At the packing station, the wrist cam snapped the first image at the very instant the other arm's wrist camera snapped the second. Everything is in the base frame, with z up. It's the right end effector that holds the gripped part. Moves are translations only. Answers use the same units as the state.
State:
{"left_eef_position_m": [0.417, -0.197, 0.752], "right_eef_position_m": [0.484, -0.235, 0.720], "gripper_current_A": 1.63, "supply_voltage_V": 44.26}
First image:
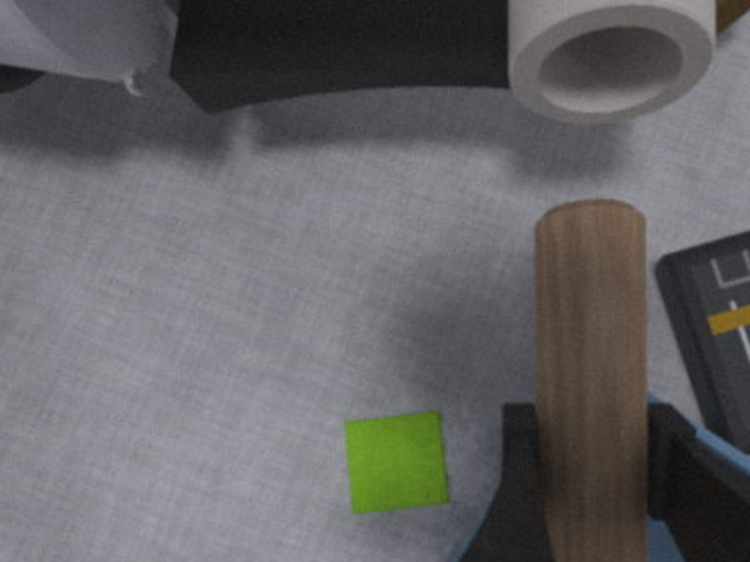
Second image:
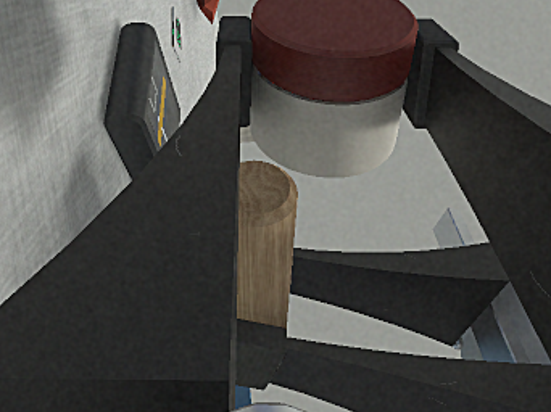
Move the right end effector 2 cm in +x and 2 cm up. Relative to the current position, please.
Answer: [0.020, 0.000, 0.020]
